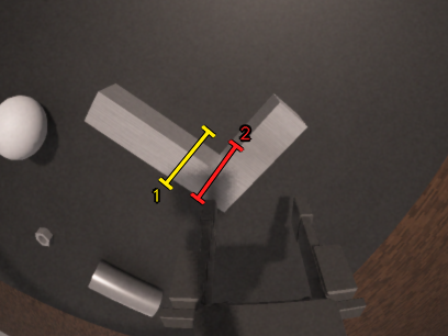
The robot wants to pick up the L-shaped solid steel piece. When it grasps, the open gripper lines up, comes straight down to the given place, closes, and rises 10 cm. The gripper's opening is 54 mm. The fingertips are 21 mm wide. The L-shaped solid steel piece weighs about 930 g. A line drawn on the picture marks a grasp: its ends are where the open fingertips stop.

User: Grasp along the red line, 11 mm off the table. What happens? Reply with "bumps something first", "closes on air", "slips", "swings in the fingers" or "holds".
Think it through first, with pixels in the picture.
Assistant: Open fingertips: (197, 198) and (236, 145)
Way in: a finger hits the L-shaped solid steel piece at (250, 163).
Answer: bumps something first
